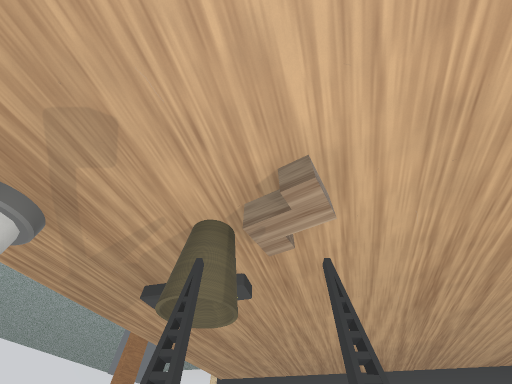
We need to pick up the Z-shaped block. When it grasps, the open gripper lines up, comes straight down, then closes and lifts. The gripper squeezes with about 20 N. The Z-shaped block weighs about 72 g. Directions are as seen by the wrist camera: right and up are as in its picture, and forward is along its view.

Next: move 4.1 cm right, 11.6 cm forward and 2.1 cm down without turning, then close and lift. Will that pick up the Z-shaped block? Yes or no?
No

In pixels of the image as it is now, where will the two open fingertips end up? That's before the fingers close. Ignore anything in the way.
(263, 248) and (328, 248)

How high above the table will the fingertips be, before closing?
1.5 cm

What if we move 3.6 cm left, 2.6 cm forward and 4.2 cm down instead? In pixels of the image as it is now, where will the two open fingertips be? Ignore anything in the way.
(162, 306) and (263, 307)

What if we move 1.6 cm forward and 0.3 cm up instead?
(208, 249) and (316, 249)

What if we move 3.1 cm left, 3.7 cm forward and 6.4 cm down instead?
(175, 327) and (269, 328)

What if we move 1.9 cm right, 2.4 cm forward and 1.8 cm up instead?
(236, 225) and (339, 225)
